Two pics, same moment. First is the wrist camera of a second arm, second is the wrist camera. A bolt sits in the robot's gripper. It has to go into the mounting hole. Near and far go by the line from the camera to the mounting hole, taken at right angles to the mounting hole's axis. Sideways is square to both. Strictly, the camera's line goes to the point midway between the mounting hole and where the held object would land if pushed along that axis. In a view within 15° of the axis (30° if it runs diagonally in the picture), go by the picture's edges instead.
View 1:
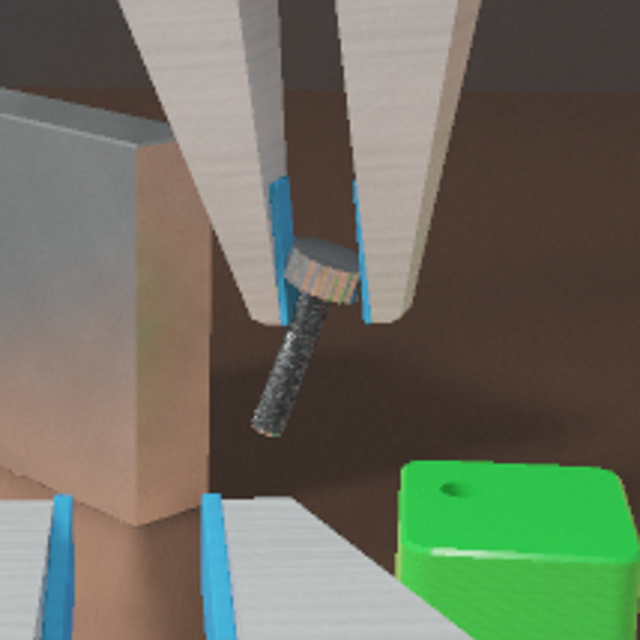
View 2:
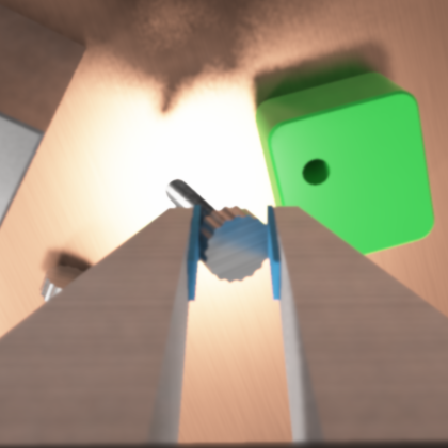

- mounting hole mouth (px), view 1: (460, 489)
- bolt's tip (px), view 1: (267, 428)
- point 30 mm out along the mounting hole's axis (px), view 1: (470, 326)
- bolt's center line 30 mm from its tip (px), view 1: (322, 281)
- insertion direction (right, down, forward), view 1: [0.00, 0.95, 0.32]
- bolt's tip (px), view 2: (176, 189)
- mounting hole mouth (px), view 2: (316, 172)
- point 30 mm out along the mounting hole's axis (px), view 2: (348, 220)
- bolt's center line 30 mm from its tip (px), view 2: (228, 239)
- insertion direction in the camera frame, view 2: [-0.12, -0.34, 0.93]
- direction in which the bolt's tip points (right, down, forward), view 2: [-0.42, -0.31, 0.85]
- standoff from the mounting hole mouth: 6.9 mm
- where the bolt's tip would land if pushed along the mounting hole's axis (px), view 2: (175, 179)
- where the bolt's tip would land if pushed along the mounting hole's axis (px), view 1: (266, 464)
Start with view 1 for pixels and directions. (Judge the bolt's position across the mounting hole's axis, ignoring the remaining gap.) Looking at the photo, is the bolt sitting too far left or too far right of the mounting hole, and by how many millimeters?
Too far left, 34.8 mm
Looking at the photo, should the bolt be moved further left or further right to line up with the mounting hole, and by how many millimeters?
Further right, 34.8 mm
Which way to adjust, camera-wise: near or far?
Near.
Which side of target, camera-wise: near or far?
Far.
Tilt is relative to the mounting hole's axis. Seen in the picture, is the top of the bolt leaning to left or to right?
right
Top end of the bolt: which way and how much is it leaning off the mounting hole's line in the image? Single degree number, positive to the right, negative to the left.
18°
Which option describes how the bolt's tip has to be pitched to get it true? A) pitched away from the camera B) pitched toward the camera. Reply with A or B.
B
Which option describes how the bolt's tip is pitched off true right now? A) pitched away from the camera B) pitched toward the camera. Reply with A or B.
A
